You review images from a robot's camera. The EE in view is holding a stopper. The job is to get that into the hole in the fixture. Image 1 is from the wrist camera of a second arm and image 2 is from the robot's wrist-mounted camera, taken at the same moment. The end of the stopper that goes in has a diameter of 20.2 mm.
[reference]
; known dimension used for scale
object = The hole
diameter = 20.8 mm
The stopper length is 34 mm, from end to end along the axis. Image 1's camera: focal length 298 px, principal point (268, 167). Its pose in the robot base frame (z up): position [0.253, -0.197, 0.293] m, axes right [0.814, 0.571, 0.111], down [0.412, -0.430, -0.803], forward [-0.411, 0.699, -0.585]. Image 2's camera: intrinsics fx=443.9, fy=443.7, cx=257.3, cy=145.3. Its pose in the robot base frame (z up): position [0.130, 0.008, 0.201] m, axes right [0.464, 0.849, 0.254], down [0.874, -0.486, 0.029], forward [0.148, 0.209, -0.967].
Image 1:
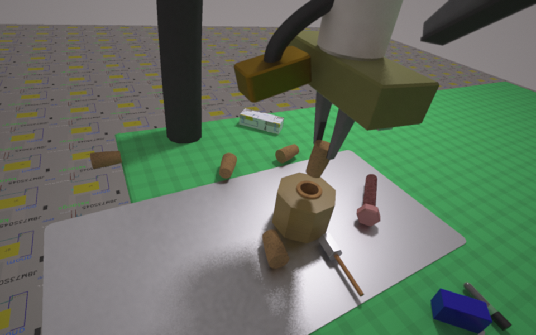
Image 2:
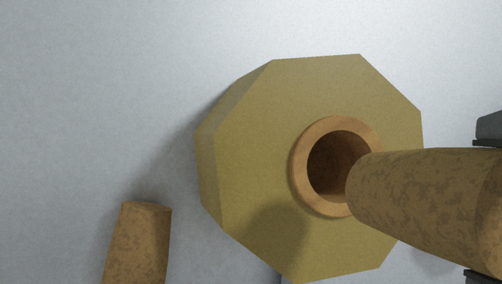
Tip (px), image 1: (313, 173)
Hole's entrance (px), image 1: (309, 188)
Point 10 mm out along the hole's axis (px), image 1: (311, 181)
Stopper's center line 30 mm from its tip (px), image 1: (323, 149)
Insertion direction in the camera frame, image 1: [-0.11, 0.80, 0.59]
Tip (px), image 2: (375, 188)
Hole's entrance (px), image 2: (341, 166)
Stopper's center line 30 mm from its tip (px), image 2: (495, 210)
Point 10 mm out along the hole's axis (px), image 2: (357, 169)
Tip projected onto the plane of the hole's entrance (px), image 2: (330, 178)
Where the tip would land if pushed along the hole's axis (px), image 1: (308, 191)
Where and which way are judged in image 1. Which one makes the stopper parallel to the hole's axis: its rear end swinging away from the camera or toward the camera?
Toward
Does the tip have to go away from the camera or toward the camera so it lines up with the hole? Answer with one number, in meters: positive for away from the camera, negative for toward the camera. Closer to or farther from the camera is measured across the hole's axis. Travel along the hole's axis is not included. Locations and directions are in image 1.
0.0044
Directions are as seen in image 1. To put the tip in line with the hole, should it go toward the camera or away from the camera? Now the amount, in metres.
Away, 0.0044 m
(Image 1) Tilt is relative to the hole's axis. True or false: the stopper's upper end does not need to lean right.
true
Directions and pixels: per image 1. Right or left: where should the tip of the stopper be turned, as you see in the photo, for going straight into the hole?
right
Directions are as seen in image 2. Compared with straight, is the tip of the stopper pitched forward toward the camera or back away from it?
The tip is pitched forward toward the camera.
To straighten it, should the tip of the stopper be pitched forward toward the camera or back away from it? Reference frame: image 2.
The tip should be pitched back away from the camera.
